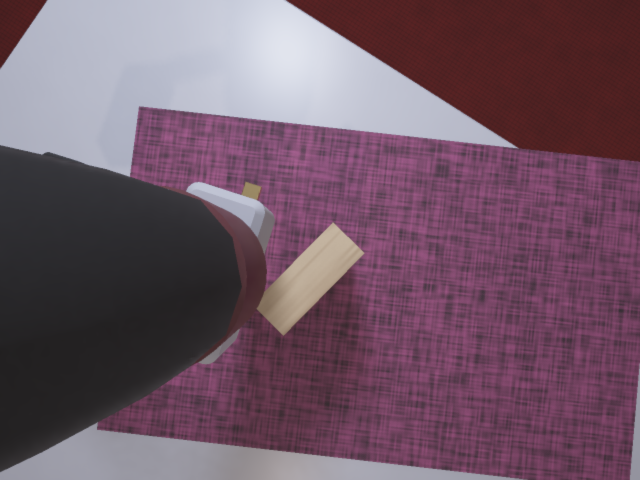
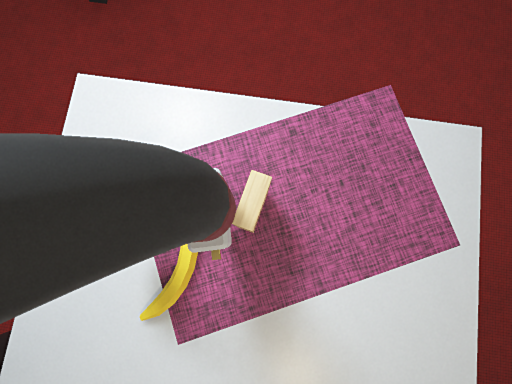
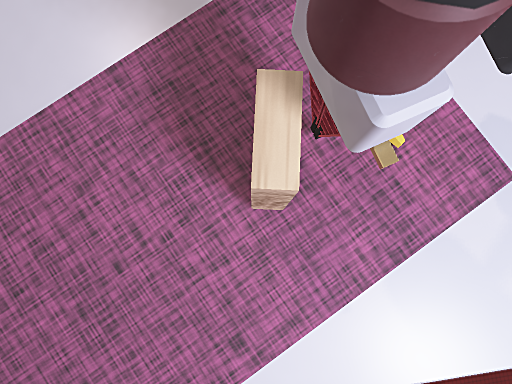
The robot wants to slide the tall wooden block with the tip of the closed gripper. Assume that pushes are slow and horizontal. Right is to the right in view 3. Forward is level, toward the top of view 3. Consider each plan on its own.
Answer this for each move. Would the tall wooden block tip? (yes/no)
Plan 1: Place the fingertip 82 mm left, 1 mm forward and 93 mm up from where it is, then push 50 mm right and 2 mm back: yes
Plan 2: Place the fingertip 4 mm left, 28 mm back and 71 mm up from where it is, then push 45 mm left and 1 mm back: yes
